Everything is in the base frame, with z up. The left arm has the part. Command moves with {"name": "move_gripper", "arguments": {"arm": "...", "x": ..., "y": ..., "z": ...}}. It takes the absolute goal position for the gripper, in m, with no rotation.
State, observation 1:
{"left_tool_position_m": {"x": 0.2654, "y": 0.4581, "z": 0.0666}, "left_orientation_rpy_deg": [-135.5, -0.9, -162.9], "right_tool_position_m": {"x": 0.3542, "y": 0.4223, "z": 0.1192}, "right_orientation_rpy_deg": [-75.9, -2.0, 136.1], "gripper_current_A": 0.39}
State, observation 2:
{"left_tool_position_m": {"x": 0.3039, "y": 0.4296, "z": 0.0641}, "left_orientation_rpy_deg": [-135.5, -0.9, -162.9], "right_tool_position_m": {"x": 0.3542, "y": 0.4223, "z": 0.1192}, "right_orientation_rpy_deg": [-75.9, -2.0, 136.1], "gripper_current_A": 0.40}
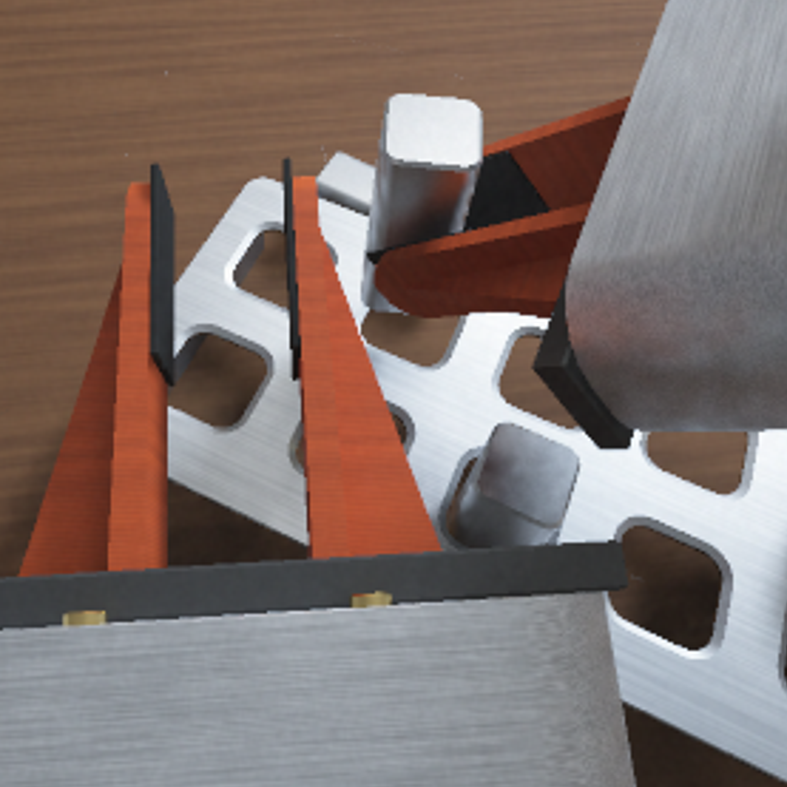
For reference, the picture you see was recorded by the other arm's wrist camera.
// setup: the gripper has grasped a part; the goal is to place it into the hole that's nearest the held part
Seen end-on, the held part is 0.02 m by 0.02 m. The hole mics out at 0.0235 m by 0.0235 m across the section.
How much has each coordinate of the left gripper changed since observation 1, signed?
{"x": 0.0385, "y": -0.0285, "z": -0.0025}

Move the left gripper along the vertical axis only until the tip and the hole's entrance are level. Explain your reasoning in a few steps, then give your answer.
Now at {"x": 0.3039, "y": 0.4296, "z": 0.0641}
Move by {"x": 0.0000, "y": 0.0000, "z": -0.0166}
x: 0.3039 + 0.0000 = 0.3039
y: 0.4296 + 0.0000 = 0.4296
z: 0.0641 - 0.0166 = 0.0475
Answer: {"name": "move_gripper", "arguments": {"arm": "left", "x": 0.3039, "y": 0.4296, "z": 0.0475}}
